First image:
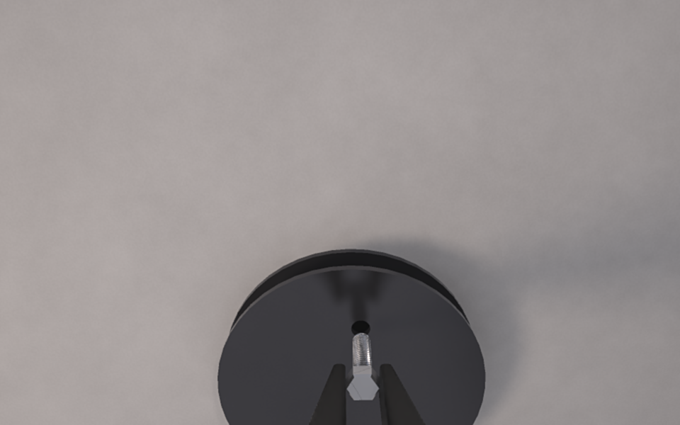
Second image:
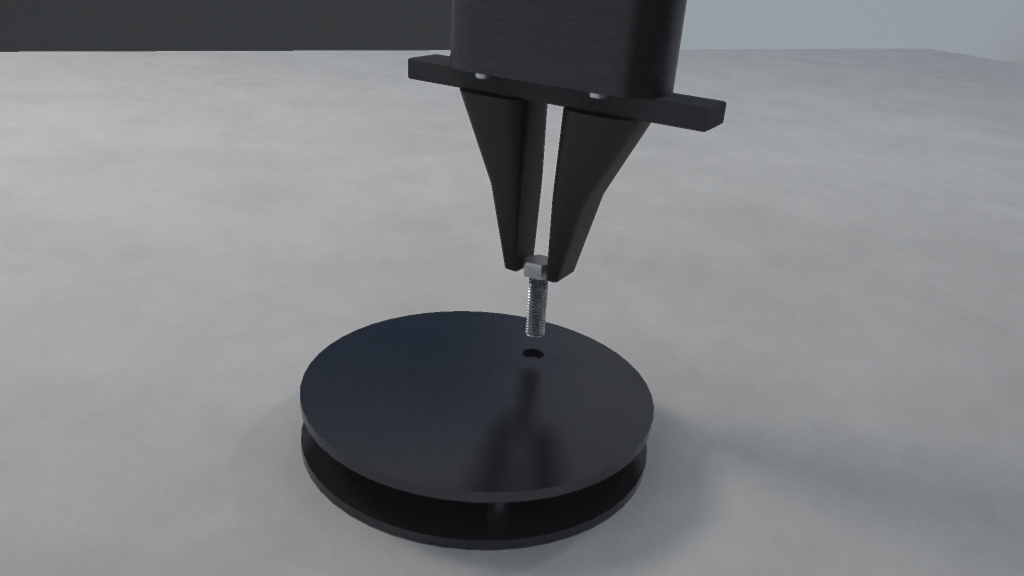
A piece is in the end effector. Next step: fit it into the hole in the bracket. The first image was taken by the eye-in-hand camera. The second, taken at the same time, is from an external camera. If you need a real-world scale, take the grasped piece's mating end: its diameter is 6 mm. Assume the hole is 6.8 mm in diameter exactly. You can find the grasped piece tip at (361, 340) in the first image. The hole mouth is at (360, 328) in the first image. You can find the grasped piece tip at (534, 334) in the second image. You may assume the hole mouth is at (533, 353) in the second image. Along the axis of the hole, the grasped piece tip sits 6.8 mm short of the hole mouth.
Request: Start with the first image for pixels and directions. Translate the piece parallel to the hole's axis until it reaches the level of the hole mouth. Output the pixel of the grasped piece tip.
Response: (360, 328)
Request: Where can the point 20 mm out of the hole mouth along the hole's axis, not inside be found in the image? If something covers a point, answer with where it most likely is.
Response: (363, 364)
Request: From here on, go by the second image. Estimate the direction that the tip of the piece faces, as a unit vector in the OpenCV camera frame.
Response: [-0.05, 0.92, 0.38]
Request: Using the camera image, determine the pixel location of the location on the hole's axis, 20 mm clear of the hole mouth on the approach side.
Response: (538, 294)
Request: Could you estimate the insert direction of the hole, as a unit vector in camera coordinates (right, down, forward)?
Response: [-0.08, 0.92, 0.39]
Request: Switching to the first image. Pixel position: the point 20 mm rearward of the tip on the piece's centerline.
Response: (362, 379)
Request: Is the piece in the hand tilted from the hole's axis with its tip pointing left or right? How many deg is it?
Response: Right, 1 deg
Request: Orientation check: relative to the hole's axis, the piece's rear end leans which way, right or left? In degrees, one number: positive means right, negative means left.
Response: -1
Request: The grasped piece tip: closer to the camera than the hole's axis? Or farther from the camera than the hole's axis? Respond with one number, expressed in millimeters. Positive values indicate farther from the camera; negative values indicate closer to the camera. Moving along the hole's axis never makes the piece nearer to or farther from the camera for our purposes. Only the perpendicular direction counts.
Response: 0.1
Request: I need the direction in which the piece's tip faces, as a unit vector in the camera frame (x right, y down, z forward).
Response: [0.03, -0.34, 0.94]
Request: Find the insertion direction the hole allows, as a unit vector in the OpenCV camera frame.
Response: [0.00, -0.34, 0.94]
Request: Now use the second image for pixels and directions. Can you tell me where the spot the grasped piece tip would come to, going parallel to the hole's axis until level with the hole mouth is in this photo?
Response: (533, 353)
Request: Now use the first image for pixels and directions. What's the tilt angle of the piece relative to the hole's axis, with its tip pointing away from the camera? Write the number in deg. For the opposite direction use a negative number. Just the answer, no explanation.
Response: 0
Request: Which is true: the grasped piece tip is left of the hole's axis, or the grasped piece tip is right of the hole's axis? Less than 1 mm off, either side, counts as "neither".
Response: neither
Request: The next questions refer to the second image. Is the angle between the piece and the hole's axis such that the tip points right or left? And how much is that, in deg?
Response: Right, 1 deg
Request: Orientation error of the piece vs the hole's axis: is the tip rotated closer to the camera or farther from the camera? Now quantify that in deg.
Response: Closer, 1 deg
